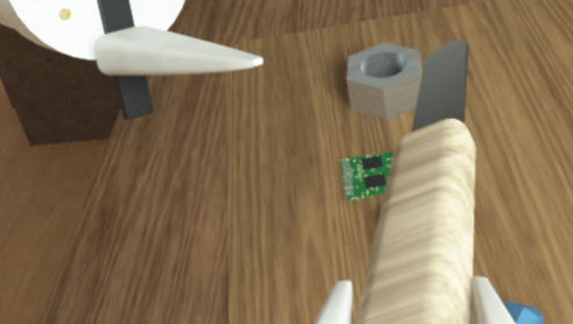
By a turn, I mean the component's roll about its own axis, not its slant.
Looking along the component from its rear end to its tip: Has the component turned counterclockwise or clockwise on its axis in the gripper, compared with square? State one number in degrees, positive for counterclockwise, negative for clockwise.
23
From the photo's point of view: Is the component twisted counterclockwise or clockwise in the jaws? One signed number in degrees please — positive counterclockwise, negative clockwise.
23
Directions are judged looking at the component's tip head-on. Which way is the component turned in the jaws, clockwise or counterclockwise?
Clockwise
